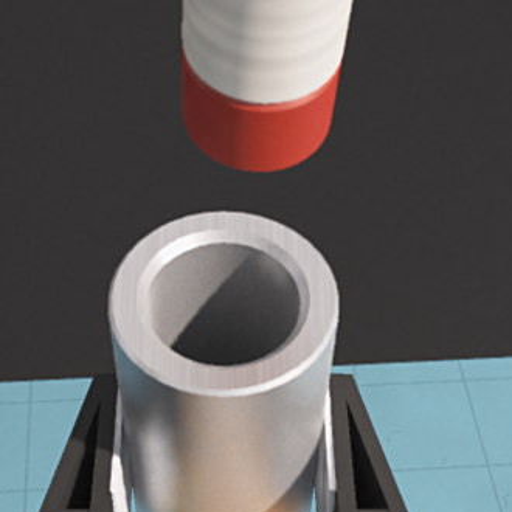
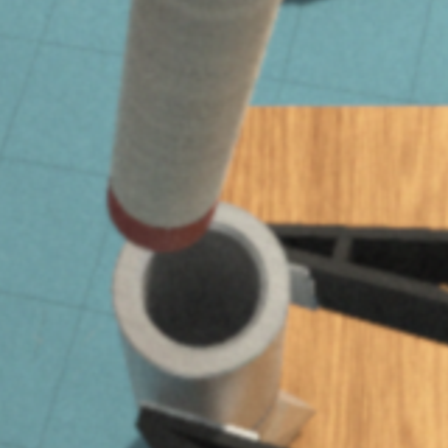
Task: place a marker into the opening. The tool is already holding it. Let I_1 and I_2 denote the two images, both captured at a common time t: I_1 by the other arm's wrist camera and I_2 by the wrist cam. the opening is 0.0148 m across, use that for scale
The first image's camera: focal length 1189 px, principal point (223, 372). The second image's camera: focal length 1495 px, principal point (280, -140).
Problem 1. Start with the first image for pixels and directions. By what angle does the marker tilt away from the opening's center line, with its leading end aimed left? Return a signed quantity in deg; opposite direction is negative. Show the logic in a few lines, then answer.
Leading end at (255, 119)
10 mm back along its center line: (263, 35)
If it were straight, that would be at (258, 25)
The difference has a component of 4.6 px right
At about 12.82 px/mm, that's 4.6 / 12.82 = 0.4 mm
Its back end leans asin(0.4 / 10) = 2° that way, so its leading end points left
Answer: +2
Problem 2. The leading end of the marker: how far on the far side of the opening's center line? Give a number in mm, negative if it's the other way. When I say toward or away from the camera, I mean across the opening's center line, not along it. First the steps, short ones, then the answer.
The first image: leading end at (255, 119), opening at (223, 296)
The second image: leading end at (161, 201), opening at (200, 284)
Let g be the gap along the axis, d the offset away from the first image's camera, and s the offset to the right in the first image
s ≈ 2.7 mm
In the first image it looks 15.1 mm out along the axis: 0.6 g + 0.8 d - 0.02 s = 15.1
In the second image it looks -4.0 mm across the axis (right is positive): -0.92 d + 0.4 s = -4.0
Solving: g = 17.9 mm, d = 5.5 mm
Answer: +5.5
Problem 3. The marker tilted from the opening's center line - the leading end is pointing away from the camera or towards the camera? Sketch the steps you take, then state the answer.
If it were straight, the marker would be seen about 46° from end-on
It's seen about 39° from end-on
Its back end leans 46 - 39 = 7° towards the camera, so its leading end points away from the camera
Answer: Away
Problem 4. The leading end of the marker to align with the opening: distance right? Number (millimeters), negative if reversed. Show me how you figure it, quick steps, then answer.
Leading end at (255, 119), opening at (223, 296)
Gap along the axis ≈ 17.9 mm
Pushed straight in, it lands at (251, 252)
Its miss has a component of 27.6 px right
Scale that way ≈ 10.36 px/mm
Offset = 27.6 / 10.36 = 2.7 mm
Answer: -2.7
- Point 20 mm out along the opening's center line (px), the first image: (223, 147)
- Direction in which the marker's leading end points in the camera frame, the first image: [-0.03, 0.46, 0.89]
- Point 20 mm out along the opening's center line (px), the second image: (197, 231)
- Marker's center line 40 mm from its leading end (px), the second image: (193, 52)
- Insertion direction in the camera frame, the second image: [-0.03, 0.54, 0.84]
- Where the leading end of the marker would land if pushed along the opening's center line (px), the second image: (166, 250)
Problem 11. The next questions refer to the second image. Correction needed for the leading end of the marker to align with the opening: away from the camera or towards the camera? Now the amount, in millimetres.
Towards, 4.7 mm
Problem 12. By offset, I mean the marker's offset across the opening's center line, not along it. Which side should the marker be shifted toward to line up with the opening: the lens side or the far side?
the lens side
